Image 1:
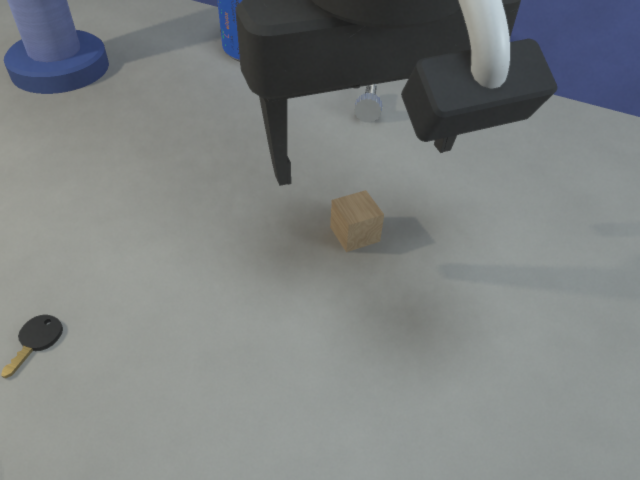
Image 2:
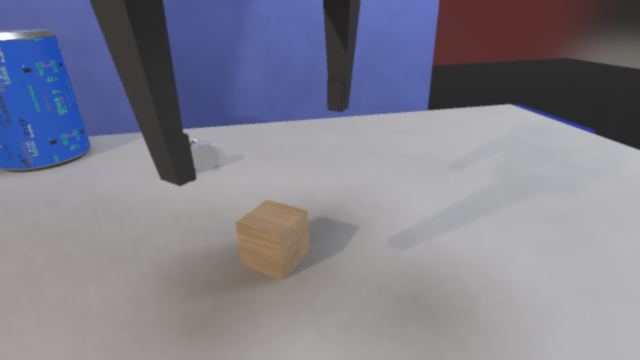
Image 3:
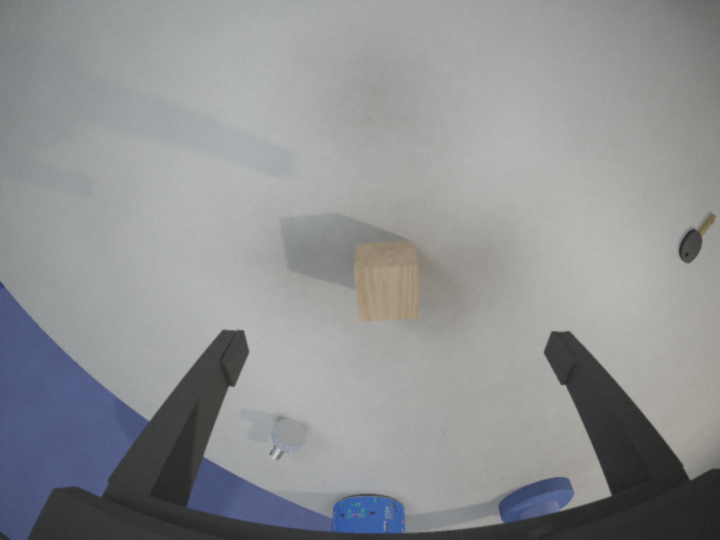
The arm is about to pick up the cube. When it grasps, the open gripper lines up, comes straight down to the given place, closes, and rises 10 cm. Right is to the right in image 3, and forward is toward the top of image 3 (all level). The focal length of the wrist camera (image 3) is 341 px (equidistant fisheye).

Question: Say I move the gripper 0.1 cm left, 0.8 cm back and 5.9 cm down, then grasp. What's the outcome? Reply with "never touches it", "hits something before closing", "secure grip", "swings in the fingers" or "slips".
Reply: secure grip

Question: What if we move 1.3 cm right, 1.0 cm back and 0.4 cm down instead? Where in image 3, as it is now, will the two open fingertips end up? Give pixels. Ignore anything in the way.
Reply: (293, 358) and (563, 354)

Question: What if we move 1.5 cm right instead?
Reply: (294, 343) and (582, 339)

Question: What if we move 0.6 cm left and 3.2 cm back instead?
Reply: (249, 404) and (505, 407)

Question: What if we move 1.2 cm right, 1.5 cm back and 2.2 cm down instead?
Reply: (301, 337) and (540, 335)

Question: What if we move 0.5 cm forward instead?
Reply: (244, 329) and (550, 330)

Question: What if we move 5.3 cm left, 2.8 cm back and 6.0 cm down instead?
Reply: (199, 304) and (379, 309)

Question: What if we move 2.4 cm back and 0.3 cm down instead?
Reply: (262, 385) and (523, 385)

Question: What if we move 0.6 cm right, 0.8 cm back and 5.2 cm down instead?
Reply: (298, 281) and (508, 283)
